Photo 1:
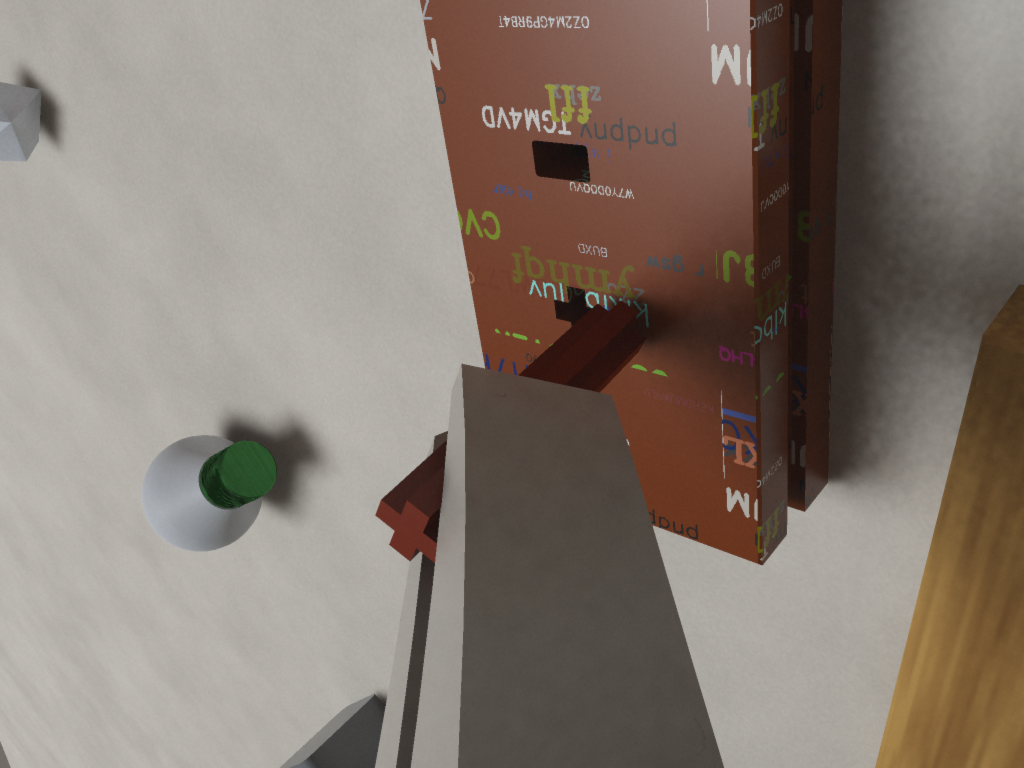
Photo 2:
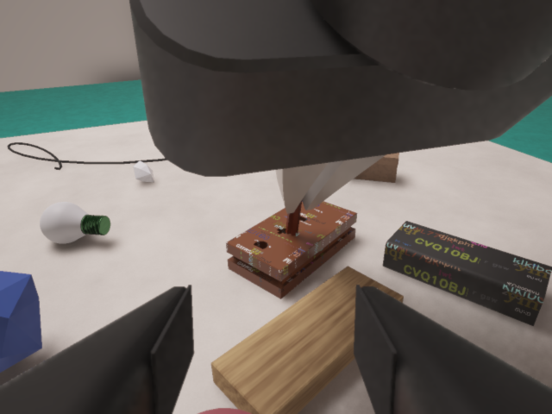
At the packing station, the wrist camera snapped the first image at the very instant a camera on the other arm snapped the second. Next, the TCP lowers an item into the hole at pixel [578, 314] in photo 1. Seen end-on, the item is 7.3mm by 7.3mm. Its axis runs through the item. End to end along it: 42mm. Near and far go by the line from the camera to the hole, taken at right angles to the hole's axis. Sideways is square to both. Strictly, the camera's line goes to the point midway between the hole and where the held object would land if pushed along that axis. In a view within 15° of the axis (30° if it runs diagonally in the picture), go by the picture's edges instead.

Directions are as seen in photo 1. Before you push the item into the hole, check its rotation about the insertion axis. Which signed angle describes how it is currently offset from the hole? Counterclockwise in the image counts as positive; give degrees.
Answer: -30°

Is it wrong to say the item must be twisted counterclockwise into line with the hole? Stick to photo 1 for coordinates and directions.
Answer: No

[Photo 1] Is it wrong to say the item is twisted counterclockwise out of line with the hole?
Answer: Yes

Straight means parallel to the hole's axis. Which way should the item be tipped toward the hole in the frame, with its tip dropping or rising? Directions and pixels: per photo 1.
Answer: dropping

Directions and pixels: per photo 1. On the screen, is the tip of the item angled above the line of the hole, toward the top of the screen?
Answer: Yes

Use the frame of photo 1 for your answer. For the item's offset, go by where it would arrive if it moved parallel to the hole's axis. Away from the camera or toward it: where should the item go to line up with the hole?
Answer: Away from it

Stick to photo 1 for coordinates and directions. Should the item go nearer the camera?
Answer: No

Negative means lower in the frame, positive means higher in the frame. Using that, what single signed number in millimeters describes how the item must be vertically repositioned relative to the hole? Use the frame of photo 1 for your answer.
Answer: +4.2 mm

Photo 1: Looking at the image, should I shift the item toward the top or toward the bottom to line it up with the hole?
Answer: Shift it toward the top of the image.

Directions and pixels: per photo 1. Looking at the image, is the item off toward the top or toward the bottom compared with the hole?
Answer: It's off toward the bottom of the image.

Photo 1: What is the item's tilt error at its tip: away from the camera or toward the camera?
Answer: The tip is off by 5° away from the camera.

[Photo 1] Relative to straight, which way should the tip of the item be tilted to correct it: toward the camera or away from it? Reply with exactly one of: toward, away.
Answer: toward

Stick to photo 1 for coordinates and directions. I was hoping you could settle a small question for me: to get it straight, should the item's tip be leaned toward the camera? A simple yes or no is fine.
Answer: Yes
